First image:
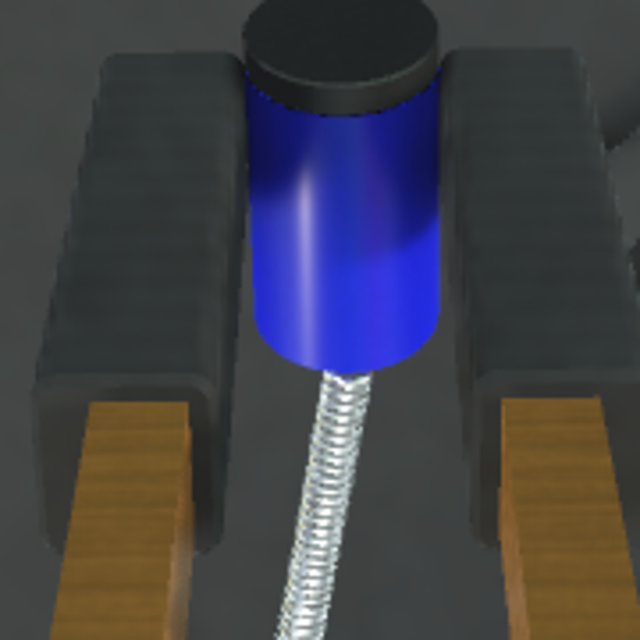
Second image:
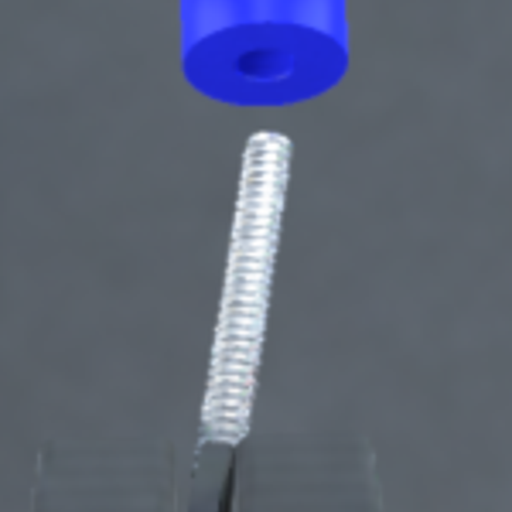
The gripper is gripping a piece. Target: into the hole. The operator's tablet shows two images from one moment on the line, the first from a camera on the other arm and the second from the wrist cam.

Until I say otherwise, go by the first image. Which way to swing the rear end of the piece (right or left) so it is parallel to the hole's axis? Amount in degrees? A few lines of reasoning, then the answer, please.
Tip at (349, 365)
20 mm back along its center line: (312, 566)
If it were straight, that would be at (353, 554)
The difference has a component of 40.7 px left
At about 12.24 px/mm, that's 40.7 / 12.24 = 3.3 mm
Its rear end leans asin(3.3 / 20) = 9° that way, so its tip points right
Final answer: right, 9°
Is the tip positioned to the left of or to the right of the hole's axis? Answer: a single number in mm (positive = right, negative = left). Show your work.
Tip at (349, 365), hole at (346, 309)
Gap along the axis ≈ 6.8 mm
Pushed straight in, it lands at (348, 295)
Its miss has a component of 2.4 px right
Scale that way ≈ 13.11 px/mm
Offset = 2.4 / 13.11 = 0.2 mm
Final answer: 0.2
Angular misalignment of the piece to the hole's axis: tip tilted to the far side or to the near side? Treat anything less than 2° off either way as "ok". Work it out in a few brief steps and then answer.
Tip at (349, 365)
20 mm back along its center line: (312, 566)
If it were straight, that would be at (353, 554)
The difference has a component of 15.0 px to the near side
At about 9.44 px/mm, that's 15.0 / 9.44 = 1.6 mm
Its rear end leans asin(1.6 / 20) = 5° that way, so its tip points to the far side
Final answer: far side
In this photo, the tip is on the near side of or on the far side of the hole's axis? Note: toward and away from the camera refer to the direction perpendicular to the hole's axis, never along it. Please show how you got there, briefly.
The first image: tip at (349, 365), hole at (346, 309)
The second image: tip at (269, 144), hole at (265, 65)
Let g be the gap along the axis, d the offset away from the first image's camera, and s the offset to the right in the first image
s ≈ 0.2 mm
In the first image it looks 4.2 mm out along the axis: 0.76 g - 0.65 d = 4.2
In the second image it looks 6.7 mm out along the axis: 0.86 g + 0.51 d + 0.02 s = 6.7
Solving: g = 6.9 mm, d = 1.6 mm
Final answer: far side
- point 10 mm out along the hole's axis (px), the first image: (348, 410)
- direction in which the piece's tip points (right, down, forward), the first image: [0.14, -0.92, -0.36]
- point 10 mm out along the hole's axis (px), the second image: (269, 169)
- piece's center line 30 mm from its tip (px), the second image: (217, 471)
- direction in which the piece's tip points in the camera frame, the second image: [0.16, -0.83, 0.53]
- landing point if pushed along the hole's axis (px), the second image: (267, 74)
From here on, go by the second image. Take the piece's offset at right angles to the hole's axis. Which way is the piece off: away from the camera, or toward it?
away
